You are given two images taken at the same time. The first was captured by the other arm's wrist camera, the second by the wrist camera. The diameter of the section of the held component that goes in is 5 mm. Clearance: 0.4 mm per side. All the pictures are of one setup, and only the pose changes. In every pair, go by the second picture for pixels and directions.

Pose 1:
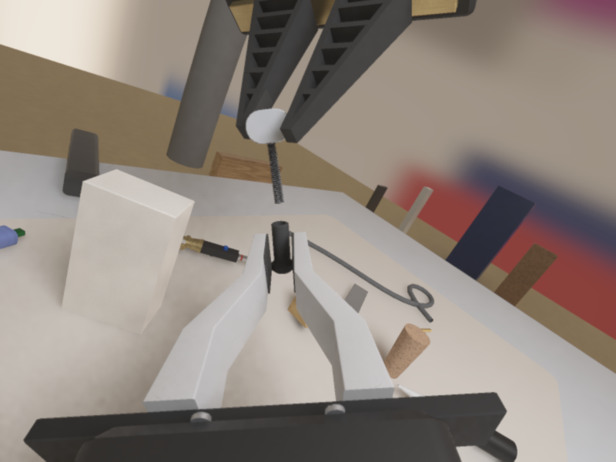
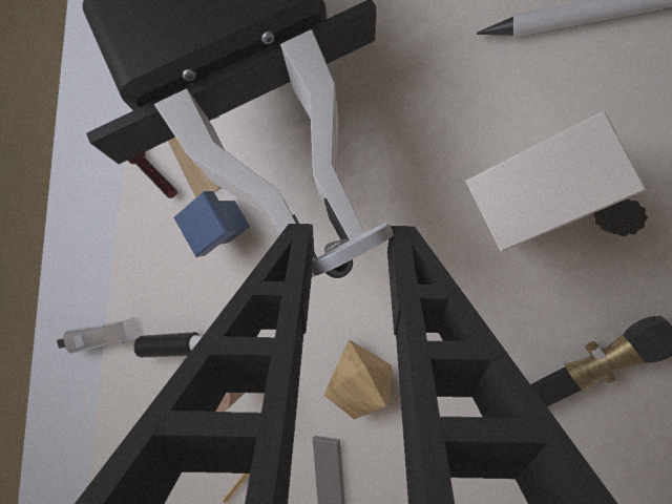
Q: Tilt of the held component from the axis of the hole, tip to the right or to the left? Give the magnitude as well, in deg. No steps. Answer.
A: 5° left
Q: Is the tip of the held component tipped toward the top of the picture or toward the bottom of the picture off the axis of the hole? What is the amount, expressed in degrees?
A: 1° up
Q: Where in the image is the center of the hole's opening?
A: x=339, y=263

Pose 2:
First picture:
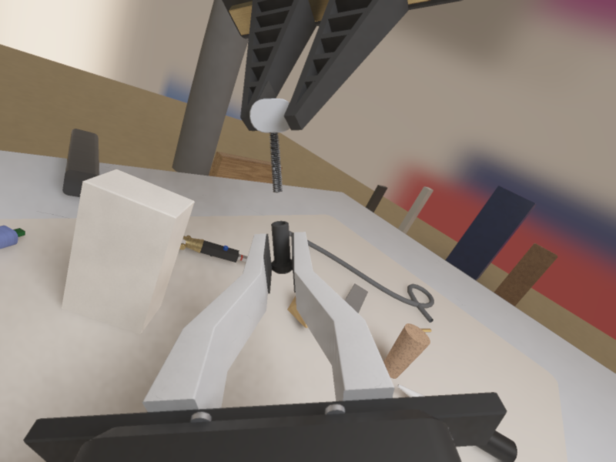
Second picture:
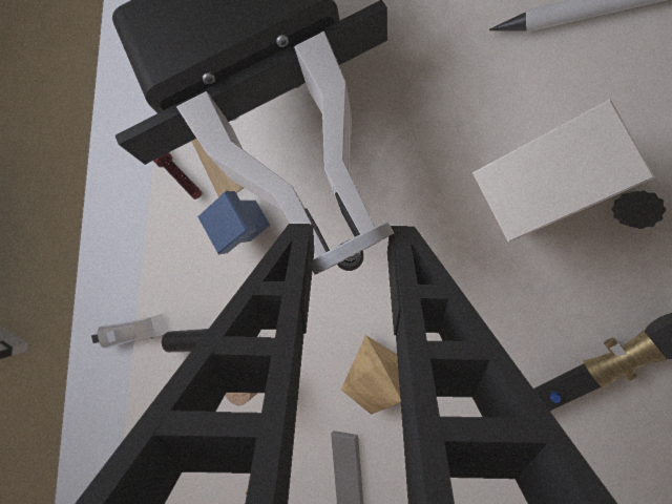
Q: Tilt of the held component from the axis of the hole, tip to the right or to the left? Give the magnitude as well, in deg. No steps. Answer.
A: 0°
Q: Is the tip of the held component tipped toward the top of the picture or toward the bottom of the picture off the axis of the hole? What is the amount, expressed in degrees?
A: 0°
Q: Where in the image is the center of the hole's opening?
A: x=349, y=254
